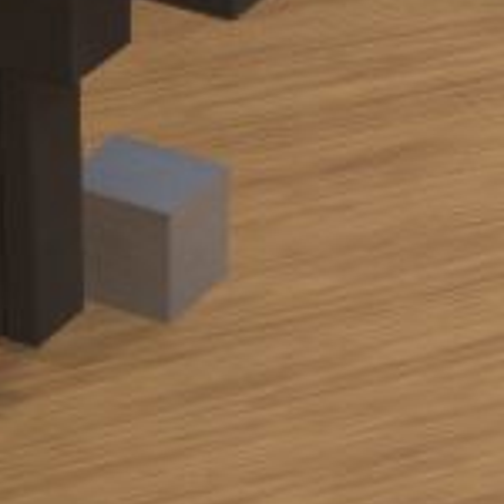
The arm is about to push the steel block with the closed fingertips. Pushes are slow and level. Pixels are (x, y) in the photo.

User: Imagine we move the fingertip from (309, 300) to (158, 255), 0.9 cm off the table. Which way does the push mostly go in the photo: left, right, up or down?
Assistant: left

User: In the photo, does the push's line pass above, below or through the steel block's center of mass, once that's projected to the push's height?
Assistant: Through it

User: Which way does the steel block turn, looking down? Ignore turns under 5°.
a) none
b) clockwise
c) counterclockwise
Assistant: a
